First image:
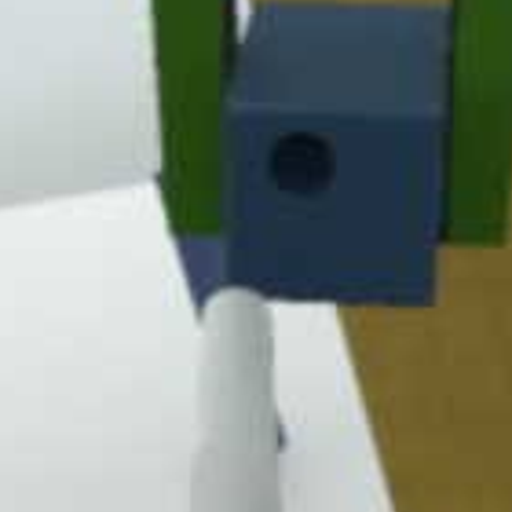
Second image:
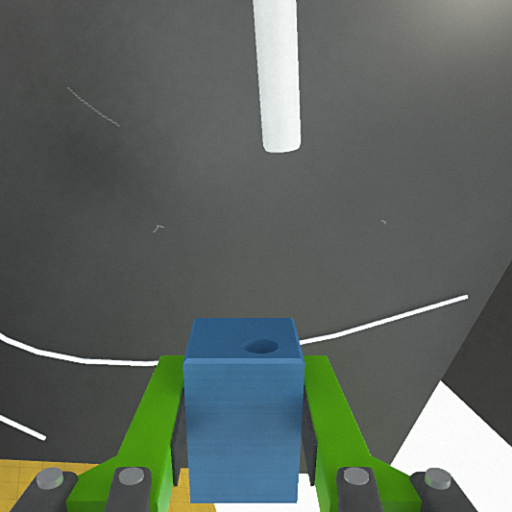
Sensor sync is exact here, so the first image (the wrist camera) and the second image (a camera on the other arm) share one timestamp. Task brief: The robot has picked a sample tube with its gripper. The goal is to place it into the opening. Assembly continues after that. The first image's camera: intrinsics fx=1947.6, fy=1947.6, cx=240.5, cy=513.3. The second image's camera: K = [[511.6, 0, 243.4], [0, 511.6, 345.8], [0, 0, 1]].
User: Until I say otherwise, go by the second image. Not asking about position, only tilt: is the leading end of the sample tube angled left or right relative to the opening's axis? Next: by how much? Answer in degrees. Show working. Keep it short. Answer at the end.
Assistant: Leading end at (282, 148)
20 mm back along its center line: (276, 42)
If it were straight, that would be at (285, 42)
The difference has a component of 8.6 px left
At about 5.03 px/mm, that's 8.6 / 5.03 = 1.7 mm
Its back end leans asin(1.7 / 20) = 5° that way, so its leading end points right
Answer: 5 degrees right
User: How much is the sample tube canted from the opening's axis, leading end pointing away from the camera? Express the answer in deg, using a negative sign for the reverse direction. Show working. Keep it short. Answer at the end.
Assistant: If it were straight, the sample tube would be seen about 87° from end-on
It's seen about 78° from end-on
Its back end leans 87 - 78 = 9° toward the camera, so its leading end points away from the camera
Answer: +9
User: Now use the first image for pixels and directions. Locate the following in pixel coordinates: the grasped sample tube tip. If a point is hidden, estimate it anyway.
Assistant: (237, 319)
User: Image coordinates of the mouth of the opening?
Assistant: (301, 164)
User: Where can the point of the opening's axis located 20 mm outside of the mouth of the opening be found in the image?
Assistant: (290, 225)
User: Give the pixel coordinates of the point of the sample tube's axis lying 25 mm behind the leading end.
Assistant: (236, 395)
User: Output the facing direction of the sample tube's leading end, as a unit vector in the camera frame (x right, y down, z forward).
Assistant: [0.00, -0.40, 0.91]
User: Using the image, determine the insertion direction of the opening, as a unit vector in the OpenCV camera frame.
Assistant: [0.10, -0.53, 0.84]
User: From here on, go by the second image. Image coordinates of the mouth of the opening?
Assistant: (260, 345)
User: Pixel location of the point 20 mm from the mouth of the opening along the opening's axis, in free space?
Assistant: (261, 269)
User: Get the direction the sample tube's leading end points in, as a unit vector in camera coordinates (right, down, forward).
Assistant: [0.09, 0.84, 0.53]
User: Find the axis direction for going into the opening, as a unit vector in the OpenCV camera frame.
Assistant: [0.00, 0.91, 0.41]
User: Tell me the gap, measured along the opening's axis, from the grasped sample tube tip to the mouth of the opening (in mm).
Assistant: 47.1
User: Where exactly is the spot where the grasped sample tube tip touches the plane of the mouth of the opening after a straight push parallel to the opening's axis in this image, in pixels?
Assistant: (276, 346)
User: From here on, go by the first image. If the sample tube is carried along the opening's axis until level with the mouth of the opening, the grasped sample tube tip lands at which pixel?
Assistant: (271, 162)
